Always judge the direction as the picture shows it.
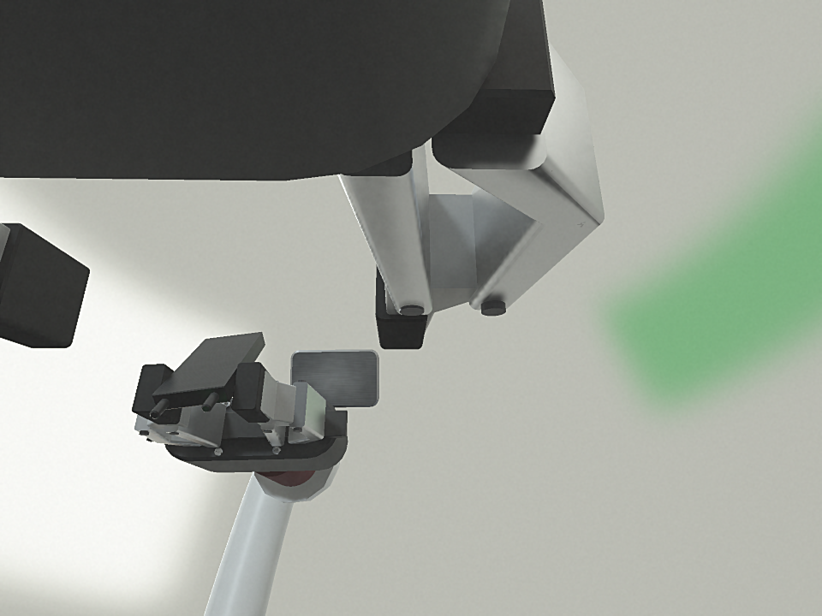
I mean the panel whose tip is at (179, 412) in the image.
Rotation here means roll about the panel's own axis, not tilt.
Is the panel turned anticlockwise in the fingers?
Yes
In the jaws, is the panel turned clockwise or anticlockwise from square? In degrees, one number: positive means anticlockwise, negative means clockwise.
7
